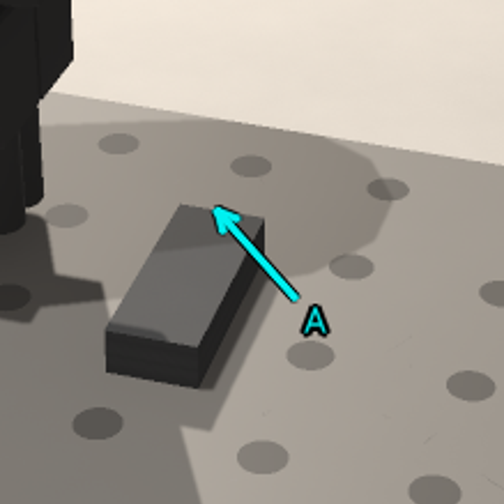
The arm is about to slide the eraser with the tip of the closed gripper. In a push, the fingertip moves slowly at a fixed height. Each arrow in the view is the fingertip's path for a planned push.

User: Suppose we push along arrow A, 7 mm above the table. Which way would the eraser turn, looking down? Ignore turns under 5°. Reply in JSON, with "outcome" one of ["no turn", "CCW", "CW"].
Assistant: {"outcome": "CCW"}
